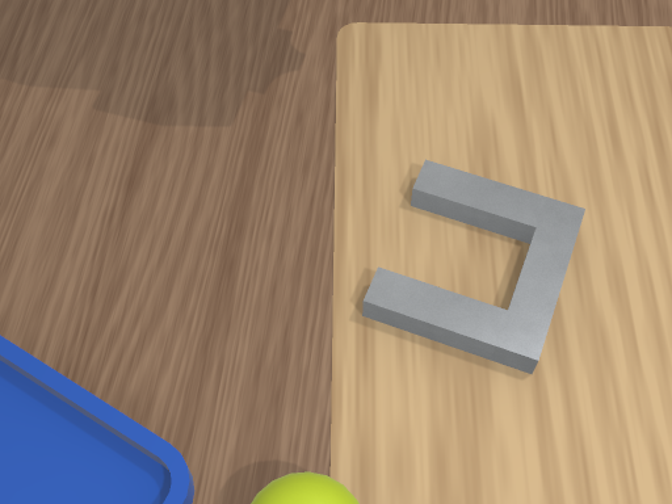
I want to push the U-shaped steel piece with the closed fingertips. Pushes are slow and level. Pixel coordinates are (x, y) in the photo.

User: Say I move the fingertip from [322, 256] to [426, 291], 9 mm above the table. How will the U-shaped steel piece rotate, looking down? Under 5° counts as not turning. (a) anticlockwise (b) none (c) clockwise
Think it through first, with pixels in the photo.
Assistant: In the photo, it goes mostly right.
The center of mass is at [490, 266].
The push's line passes below the center of mass.
Pushing right, below the center of mass, turns it counterclockwise.
Answer: a
